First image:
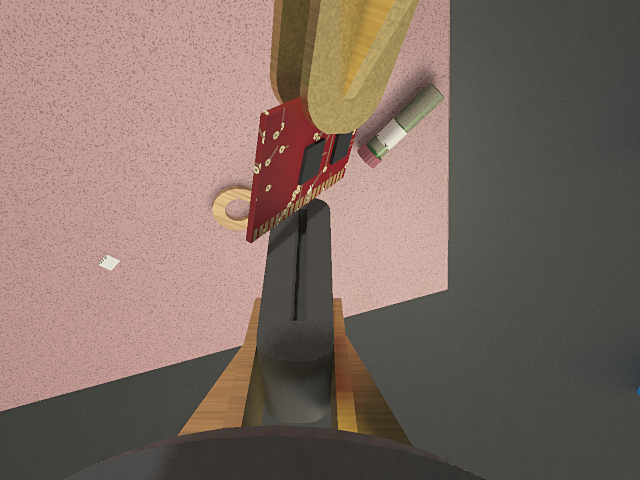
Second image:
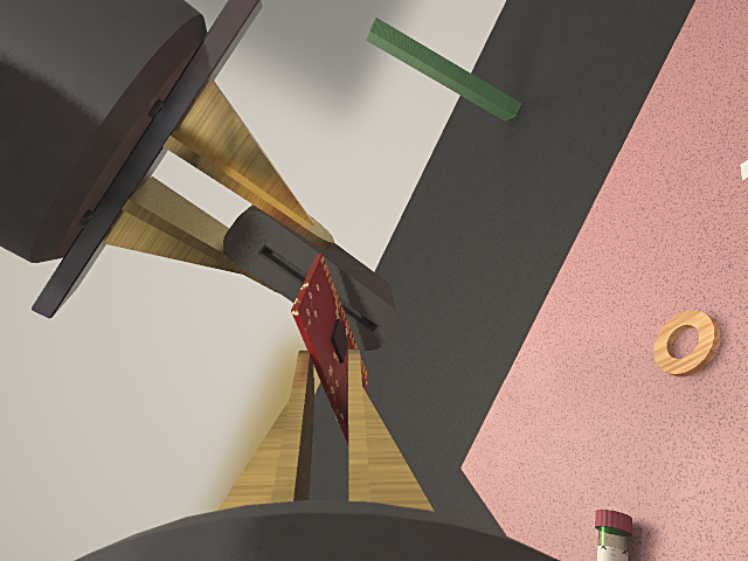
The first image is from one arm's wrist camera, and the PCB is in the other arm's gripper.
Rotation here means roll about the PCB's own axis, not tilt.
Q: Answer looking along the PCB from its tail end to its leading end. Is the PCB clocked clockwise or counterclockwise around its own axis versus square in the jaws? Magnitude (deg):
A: Counterclockwise, 18°
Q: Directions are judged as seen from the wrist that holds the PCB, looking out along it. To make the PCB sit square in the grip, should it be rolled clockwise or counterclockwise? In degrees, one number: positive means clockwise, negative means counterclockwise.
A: 18
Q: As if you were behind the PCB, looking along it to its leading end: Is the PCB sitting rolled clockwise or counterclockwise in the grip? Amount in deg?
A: Counterclockwise, 18°
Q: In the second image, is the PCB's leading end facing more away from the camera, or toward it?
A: Away
